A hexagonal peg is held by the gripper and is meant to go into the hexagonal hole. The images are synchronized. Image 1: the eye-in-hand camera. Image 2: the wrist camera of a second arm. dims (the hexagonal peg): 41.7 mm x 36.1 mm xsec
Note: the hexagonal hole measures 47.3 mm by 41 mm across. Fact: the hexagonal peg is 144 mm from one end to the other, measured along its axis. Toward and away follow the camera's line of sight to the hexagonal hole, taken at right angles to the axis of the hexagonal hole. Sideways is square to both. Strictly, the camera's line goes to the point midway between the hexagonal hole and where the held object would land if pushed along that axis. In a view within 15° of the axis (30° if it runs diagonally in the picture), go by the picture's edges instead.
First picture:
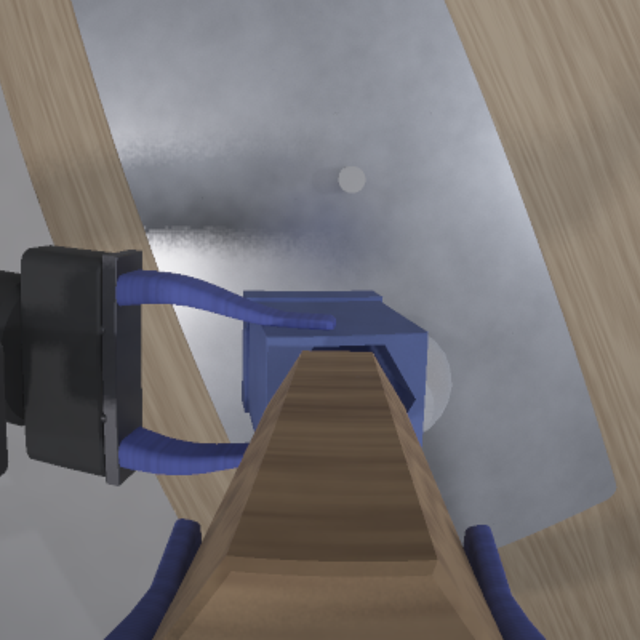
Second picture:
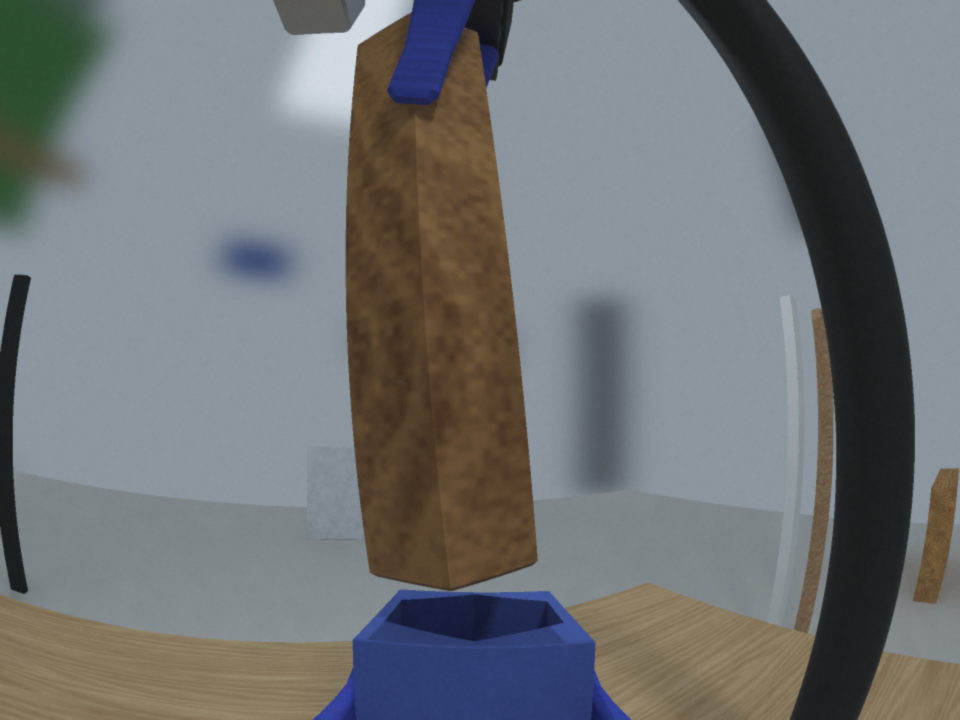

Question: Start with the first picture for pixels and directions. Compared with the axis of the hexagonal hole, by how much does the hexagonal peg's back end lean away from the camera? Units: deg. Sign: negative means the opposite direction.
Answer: -12
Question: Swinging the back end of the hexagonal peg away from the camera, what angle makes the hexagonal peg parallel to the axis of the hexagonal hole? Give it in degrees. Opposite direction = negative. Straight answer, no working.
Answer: 12
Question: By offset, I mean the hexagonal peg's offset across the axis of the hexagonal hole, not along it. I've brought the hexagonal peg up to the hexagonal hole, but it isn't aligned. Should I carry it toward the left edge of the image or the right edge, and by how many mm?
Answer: The right edge, 3.6 mm
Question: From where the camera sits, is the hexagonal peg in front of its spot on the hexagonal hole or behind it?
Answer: in front
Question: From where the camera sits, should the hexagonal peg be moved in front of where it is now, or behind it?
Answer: behind
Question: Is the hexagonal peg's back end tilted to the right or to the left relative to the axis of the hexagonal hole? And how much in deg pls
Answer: 7° left
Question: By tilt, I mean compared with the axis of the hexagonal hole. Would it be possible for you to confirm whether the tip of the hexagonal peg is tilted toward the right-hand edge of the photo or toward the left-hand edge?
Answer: It is tilted toward the right-hand edge.
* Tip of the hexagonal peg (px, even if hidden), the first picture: [336, 407]
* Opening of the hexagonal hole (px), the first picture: [347, 403]
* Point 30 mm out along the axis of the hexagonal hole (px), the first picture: [370, 436]
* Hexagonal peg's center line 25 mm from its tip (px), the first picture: [335, 428]
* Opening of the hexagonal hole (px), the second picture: [474, 612]
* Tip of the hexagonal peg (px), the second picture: [455, 558]
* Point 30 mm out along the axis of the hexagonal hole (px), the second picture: [475, 499]
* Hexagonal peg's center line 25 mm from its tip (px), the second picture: [444, 455]
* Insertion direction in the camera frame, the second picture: [-0.01, 0.94, -0.33]
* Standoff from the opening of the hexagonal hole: 15.5 mm
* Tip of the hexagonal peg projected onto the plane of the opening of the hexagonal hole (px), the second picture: [454, 620]
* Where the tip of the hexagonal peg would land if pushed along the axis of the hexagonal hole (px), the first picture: [326, 391]
